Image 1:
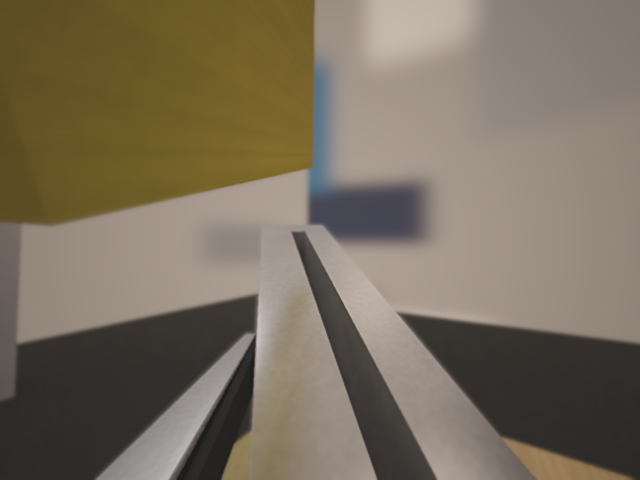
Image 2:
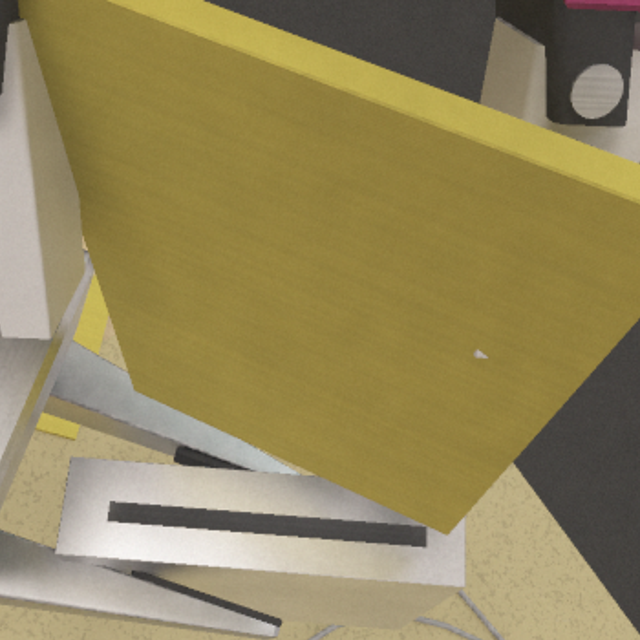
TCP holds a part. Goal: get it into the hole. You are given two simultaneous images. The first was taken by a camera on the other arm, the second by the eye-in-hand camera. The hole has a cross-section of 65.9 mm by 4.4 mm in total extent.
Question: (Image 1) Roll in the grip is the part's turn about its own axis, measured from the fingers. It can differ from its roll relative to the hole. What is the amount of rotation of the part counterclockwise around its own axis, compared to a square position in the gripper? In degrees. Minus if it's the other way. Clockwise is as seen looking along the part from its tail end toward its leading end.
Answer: -24
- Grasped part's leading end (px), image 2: (290,453)
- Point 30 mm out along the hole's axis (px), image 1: (327,103)
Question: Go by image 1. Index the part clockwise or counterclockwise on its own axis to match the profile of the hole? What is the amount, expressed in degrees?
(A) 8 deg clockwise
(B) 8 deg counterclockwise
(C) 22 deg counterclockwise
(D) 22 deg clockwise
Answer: C
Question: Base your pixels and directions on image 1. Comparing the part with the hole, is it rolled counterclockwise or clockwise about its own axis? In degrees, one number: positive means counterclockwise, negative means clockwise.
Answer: -22
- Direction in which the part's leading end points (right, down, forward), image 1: [-0.02, 0.95, 0.32]
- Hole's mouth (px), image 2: (267,524)
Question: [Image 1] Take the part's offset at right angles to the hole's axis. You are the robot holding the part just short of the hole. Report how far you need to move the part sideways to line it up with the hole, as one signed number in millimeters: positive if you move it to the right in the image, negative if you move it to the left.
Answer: +9.9 mm
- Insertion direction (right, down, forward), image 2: [-0.01, 0.33, 0.95]
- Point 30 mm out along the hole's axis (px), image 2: (270,484)
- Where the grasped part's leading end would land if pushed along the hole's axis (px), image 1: (267,274)
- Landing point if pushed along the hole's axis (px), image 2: (285,480)
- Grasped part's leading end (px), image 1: (265,176)
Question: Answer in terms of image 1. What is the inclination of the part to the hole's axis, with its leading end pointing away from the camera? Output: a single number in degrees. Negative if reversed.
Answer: 1
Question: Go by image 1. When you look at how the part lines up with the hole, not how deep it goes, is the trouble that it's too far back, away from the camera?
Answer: Yes
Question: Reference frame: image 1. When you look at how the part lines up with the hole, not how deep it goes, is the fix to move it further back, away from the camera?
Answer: No
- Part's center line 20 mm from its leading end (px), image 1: (258,35)
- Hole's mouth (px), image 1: (319,279)
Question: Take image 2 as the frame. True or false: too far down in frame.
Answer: False
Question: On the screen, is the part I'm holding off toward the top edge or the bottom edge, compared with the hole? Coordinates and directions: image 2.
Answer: top
